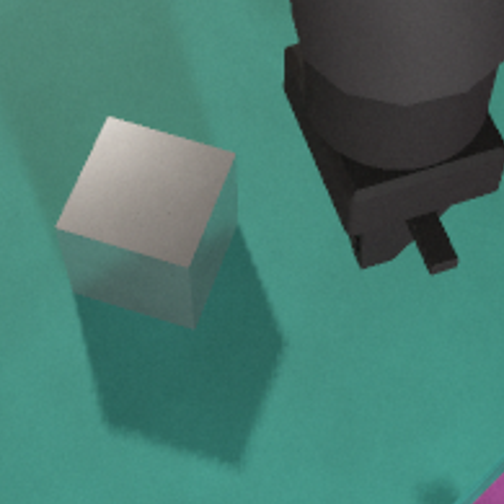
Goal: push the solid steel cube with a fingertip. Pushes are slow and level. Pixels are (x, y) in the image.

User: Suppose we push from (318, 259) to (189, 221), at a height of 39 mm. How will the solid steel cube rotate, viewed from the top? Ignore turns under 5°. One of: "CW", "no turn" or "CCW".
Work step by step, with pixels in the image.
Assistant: In the image, it goes mostly left.
The center of mass is at (152, 224). Projected to the push's height, it's at (150, 211).
The push's line passes through the center of mass.
Pushing left, through the center of mass, slides it with almost no turn.
Answer: no turn
